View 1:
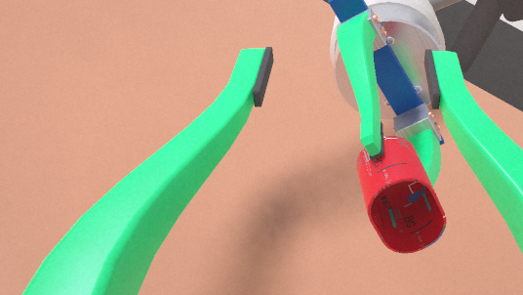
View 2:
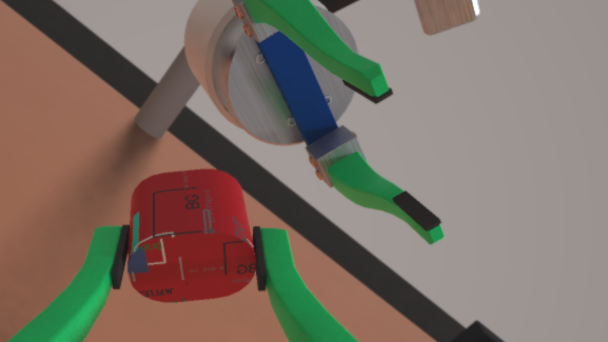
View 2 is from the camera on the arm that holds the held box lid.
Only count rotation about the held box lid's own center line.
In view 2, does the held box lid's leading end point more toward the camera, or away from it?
away
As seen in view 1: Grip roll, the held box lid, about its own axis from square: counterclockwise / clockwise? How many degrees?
clockwise, 5°
